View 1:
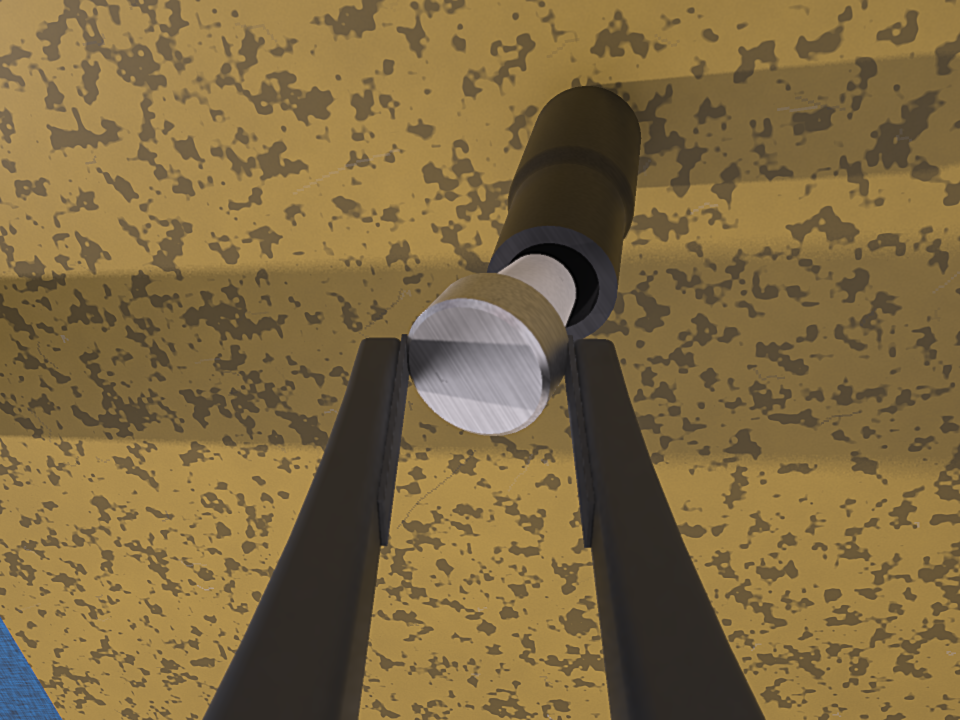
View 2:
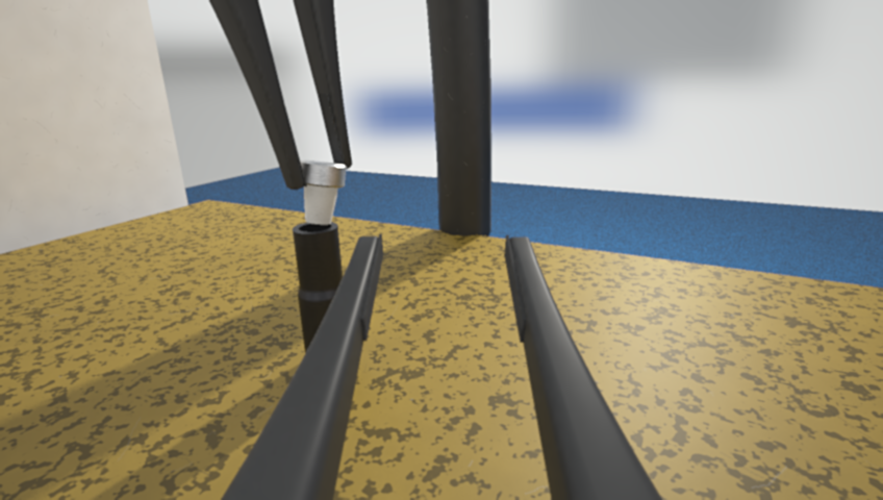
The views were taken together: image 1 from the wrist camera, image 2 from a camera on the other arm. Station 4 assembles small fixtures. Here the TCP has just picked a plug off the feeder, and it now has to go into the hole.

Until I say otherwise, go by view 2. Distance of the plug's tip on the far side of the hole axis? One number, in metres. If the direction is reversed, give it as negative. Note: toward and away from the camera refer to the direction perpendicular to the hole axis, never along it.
0.000
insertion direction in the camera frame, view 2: [0.02, 0.94, 0.33]
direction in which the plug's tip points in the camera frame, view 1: [0.37, -0.47, 0.80]
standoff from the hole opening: 0.003 m
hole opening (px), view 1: x=550, y=287
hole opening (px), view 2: x=315, y=227
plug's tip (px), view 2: x=318, y=222
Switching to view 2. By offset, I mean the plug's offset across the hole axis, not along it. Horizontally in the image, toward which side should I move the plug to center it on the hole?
The left.
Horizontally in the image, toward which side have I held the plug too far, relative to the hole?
The right.
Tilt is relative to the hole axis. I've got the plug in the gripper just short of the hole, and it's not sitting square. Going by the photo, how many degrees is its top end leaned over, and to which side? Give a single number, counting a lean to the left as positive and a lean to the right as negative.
-10°
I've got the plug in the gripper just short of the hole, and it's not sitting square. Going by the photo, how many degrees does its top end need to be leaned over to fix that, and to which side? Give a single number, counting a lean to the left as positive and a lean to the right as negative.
10°
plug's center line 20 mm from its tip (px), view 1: x=502, y=336
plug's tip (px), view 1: x=540, y=288
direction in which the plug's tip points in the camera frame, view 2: [-0.13, 0.97, 0.19]
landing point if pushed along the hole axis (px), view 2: x=318, y=226
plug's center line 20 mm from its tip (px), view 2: x=321, y=185
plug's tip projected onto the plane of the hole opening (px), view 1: x=541, y=282
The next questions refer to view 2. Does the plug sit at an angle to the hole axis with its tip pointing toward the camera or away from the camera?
toward
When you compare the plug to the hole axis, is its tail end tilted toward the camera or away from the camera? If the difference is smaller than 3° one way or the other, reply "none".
away
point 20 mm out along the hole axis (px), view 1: x=538, y=340
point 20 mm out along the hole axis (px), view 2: x=311, y=191
